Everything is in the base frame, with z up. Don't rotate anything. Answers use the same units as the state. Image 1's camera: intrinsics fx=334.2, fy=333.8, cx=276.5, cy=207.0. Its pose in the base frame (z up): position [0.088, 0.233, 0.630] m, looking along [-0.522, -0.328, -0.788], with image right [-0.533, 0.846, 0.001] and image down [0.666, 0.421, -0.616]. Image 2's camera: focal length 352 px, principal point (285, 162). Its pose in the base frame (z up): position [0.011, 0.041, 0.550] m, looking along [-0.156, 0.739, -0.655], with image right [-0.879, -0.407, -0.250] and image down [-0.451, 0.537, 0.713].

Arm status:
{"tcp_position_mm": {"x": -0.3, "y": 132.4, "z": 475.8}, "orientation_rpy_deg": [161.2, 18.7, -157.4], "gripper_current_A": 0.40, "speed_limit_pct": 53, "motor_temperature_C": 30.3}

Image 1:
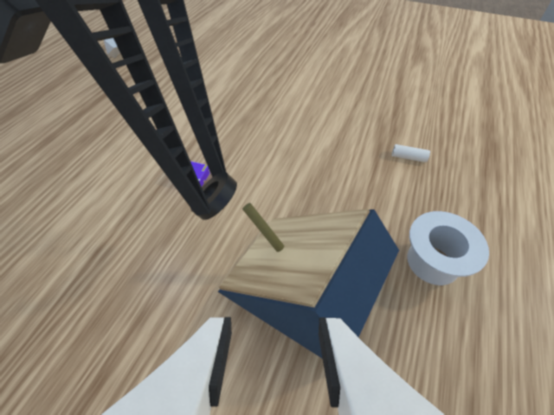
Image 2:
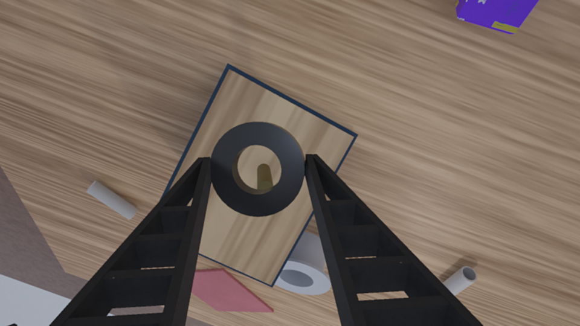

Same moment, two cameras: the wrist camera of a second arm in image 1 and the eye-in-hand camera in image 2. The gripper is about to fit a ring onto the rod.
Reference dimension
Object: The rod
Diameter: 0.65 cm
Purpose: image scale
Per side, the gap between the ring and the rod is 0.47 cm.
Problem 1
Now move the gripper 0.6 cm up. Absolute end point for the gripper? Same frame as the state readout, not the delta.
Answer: {"x": -0.3, "y": 132.4, "z": 481.8}

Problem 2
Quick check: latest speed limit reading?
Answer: 53%
